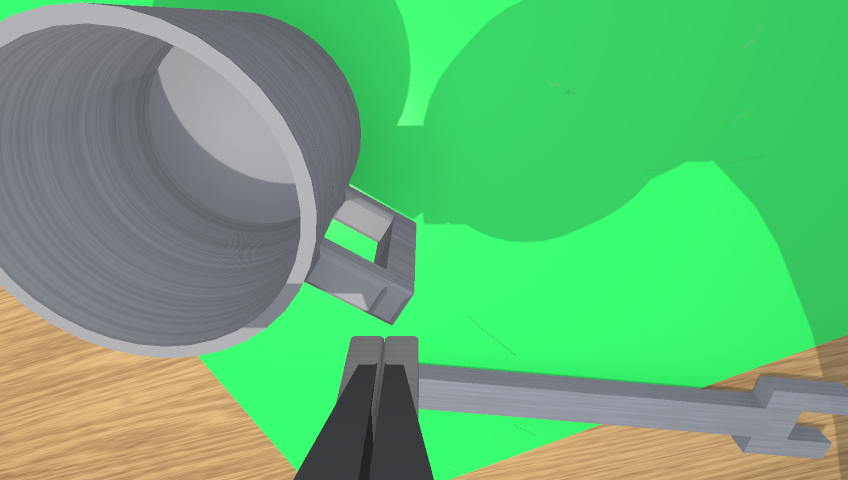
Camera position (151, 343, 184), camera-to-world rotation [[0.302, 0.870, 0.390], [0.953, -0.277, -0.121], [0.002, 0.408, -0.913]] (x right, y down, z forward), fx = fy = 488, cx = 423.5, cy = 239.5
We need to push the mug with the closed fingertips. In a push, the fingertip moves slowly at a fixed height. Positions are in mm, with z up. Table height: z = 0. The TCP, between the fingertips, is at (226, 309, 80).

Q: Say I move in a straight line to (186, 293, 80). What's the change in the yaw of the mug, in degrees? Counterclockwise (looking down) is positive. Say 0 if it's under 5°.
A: 11

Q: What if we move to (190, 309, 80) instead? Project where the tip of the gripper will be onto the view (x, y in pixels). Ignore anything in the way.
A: (335, 245)
